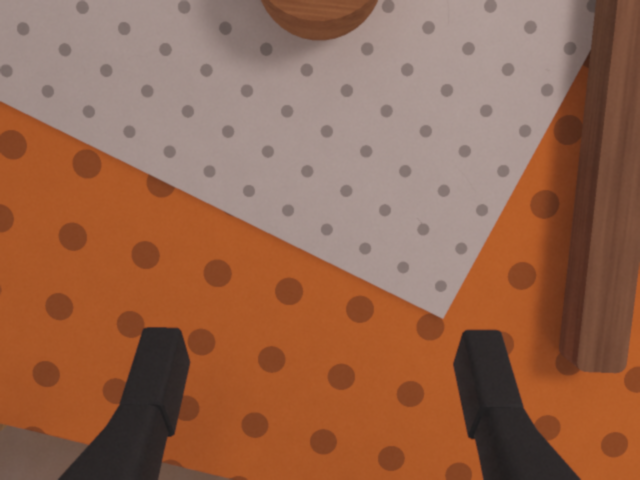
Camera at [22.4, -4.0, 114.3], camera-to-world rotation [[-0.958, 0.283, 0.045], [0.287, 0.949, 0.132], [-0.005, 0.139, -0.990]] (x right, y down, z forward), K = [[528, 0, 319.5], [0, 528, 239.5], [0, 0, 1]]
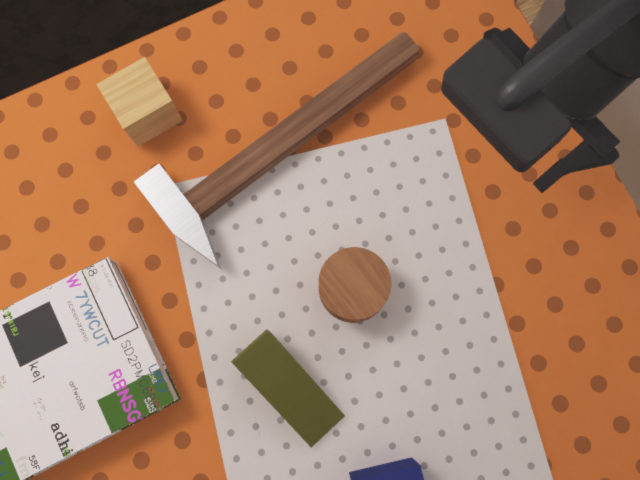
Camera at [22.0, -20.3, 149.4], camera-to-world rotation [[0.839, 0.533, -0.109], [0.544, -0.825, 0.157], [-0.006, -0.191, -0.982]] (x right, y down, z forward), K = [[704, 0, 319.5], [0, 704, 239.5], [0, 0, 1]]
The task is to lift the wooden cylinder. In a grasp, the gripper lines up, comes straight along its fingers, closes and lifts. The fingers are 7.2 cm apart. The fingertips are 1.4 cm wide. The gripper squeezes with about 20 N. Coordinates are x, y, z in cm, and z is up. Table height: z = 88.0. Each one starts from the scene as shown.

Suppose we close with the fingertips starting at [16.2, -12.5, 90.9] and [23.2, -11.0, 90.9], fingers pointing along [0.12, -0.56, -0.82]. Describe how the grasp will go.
It's held firmly, and lifts cleanly.

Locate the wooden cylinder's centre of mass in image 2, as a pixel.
[353, 285]

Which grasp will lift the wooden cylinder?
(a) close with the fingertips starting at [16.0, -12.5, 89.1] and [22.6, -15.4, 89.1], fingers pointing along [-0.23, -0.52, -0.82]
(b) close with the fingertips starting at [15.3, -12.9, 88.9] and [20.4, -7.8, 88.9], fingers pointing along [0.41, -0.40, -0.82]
(a)

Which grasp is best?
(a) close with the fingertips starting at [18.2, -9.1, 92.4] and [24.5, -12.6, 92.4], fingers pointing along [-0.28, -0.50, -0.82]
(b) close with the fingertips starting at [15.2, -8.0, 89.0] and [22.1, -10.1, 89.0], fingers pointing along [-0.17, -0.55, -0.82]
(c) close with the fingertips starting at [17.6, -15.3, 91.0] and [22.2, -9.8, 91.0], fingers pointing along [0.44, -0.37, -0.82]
(c)

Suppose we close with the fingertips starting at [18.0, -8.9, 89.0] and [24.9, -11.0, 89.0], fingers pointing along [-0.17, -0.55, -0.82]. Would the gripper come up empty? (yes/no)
yes

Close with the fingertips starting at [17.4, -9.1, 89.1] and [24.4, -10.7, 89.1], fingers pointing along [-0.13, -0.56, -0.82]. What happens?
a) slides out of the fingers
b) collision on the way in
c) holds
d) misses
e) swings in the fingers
a

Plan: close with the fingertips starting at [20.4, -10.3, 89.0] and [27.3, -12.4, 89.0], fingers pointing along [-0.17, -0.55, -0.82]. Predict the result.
A finger hits the wooden cylinder on the way in.

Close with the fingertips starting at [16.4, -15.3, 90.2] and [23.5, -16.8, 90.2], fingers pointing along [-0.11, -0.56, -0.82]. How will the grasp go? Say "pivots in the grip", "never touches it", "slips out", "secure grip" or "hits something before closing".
slips out
